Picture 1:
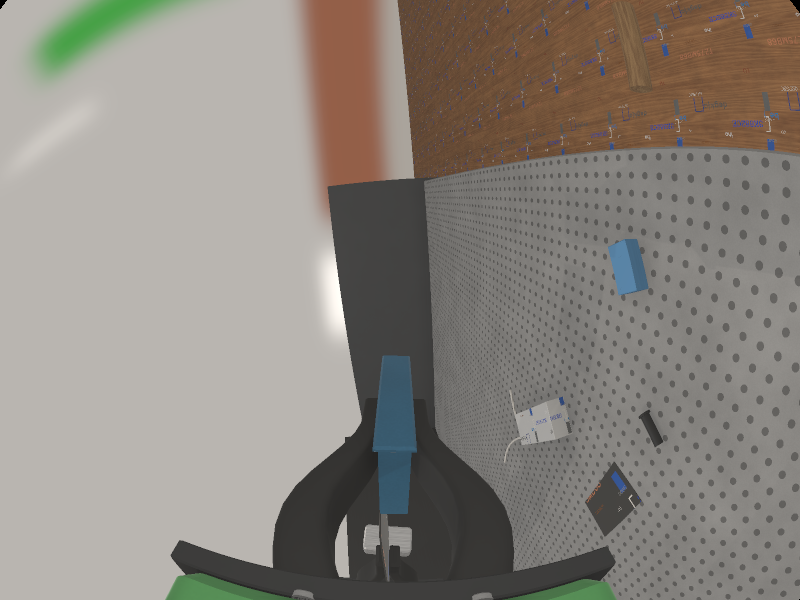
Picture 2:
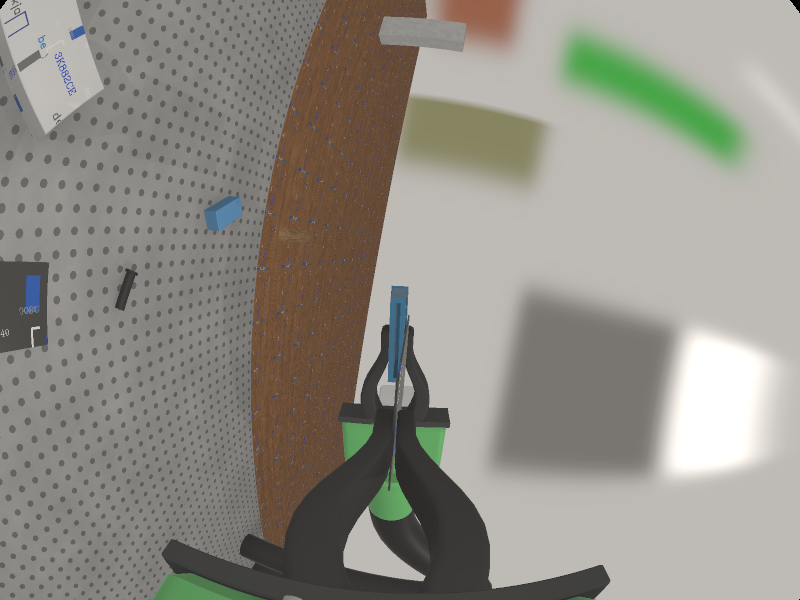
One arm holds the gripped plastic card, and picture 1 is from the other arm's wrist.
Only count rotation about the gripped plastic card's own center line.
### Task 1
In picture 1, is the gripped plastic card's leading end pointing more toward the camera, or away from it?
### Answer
toward
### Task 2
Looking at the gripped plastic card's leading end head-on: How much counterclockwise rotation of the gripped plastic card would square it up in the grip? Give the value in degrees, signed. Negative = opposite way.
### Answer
-0.8
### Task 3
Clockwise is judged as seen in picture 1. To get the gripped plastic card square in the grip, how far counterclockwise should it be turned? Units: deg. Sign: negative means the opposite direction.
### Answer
-0.8
